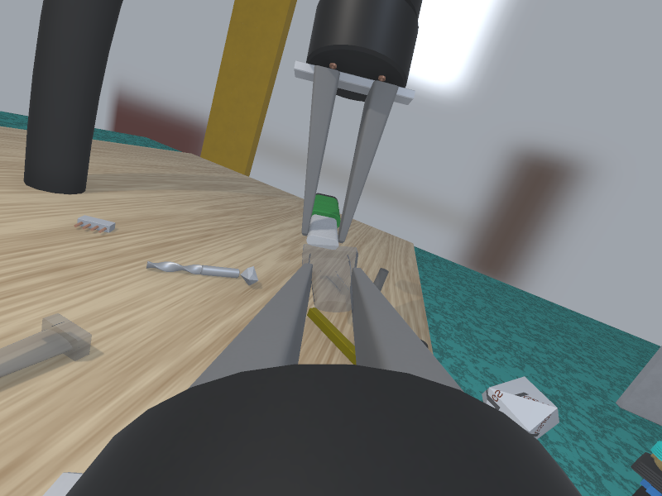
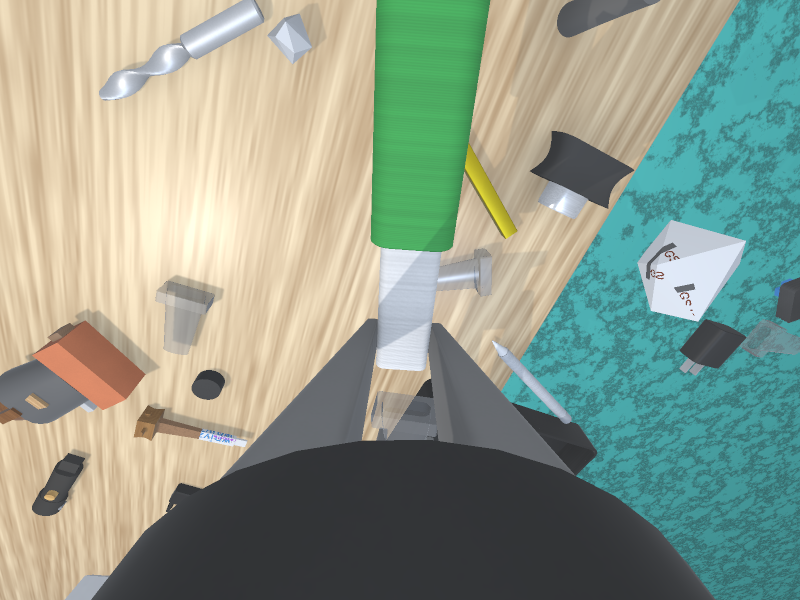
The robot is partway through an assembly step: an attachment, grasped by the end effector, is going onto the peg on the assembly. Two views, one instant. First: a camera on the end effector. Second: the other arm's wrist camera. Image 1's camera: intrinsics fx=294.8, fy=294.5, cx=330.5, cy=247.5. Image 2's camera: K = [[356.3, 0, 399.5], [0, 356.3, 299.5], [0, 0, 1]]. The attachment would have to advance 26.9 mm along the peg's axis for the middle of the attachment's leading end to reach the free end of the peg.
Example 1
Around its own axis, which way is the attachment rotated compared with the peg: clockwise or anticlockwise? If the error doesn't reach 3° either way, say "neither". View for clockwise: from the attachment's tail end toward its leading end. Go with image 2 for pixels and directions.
anticlockwise
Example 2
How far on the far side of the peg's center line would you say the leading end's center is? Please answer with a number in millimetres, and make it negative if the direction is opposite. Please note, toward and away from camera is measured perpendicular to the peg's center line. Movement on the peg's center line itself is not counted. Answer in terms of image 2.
-0.3
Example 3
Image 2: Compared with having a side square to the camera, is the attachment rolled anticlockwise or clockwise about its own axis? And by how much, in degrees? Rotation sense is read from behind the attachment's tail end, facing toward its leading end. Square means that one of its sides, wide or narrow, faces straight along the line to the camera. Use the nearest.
anticlockwise, 6°
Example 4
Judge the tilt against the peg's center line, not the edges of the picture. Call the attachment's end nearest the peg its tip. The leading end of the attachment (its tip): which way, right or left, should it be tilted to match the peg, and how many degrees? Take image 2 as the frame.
Right, 2°
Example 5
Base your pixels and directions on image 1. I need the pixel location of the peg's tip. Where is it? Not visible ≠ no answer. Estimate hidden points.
(322, 242)
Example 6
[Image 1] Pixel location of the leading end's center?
(329, 258)
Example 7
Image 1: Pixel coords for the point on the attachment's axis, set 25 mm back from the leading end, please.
(330, 276)
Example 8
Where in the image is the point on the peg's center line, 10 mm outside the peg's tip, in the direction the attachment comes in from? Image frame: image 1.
(322, 247)
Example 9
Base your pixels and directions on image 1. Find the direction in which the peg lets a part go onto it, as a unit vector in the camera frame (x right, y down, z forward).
[-0.01, -0.35, 0.94]
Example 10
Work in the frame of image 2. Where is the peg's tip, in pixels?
(401, 364)
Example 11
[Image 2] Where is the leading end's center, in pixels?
(406, 406)
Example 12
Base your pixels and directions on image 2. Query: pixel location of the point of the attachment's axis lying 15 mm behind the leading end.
(405, 427)
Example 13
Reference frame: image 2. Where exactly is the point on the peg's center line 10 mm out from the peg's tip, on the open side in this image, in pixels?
(399, 380)
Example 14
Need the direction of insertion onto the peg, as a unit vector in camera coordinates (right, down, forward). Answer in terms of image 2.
[0.07, -0.85, -0.52]
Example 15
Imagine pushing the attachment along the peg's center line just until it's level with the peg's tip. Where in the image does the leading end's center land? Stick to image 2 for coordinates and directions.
(410, 365)
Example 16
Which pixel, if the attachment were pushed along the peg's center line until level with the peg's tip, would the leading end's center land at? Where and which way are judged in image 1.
(329, 243)
